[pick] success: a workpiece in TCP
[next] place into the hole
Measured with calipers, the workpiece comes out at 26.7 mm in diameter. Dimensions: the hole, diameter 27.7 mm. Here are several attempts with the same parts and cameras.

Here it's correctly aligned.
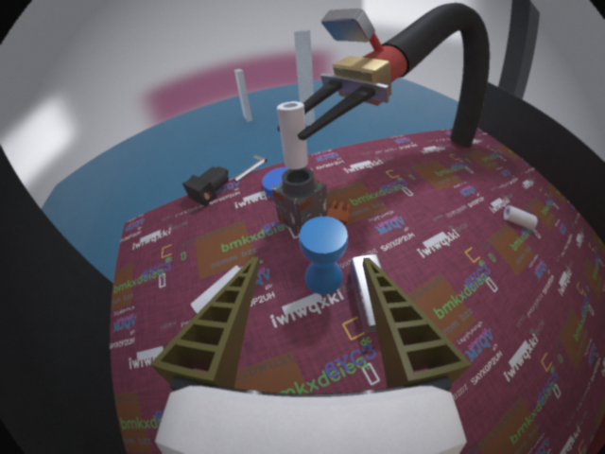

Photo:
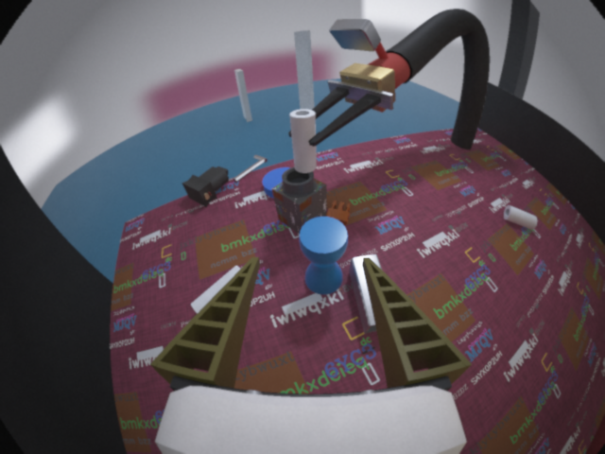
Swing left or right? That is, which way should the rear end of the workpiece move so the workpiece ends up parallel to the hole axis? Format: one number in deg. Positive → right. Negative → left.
-1

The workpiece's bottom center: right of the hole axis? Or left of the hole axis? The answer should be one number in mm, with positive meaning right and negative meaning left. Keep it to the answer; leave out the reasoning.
10.4

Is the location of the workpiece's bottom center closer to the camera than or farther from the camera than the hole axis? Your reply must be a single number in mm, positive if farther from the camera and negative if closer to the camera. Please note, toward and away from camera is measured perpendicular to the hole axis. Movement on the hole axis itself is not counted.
9.2
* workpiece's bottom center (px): (305, 166)
